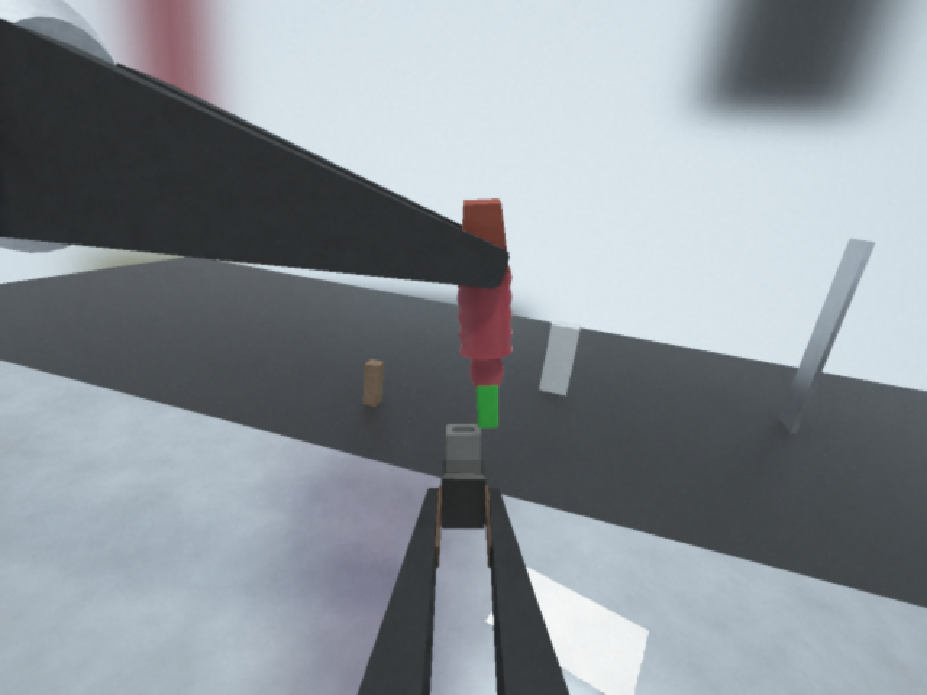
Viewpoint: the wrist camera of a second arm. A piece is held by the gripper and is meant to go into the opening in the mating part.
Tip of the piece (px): (488, 425)
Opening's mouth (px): (463, 429)
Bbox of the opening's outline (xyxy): [451, 426, 475, 432]
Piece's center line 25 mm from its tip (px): (486, 355)
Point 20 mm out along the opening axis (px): (463, 370)
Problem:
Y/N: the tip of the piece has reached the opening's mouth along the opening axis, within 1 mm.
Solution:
Yes
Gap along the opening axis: 0.4 mm
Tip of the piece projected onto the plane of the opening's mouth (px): (487, 426)
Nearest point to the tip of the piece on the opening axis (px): (463, 428)
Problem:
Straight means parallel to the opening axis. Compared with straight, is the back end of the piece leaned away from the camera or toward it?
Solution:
Toward the camera
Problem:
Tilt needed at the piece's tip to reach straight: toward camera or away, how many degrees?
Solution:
Toward, 8.0°
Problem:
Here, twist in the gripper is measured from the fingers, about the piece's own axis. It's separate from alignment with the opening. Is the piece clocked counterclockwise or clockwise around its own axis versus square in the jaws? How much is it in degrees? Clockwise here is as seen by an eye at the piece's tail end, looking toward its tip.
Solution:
Unclear from this view: somewhere between 16.0° clockwise and 16.0° counterclockwise. I'd look again from closer, or from another side.
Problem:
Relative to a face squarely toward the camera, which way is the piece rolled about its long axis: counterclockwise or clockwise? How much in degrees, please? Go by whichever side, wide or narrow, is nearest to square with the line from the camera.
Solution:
Hard to tell from this view: somewhere between 14.0° clockwise and 18.0° counterclockwise. I'd look again from closer, or from another side.
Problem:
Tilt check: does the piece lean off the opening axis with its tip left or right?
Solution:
Right
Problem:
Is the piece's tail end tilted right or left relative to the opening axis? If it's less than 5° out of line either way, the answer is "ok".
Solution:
ok
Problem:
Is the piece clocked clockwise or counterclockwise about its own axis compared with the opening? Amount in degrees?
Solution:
Can't tell exactly from this view: probably between 25.0° clockwise and 7.0° counterclockwise. I'd look again from closer, or from another side.
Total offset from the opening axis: 8.0 mm
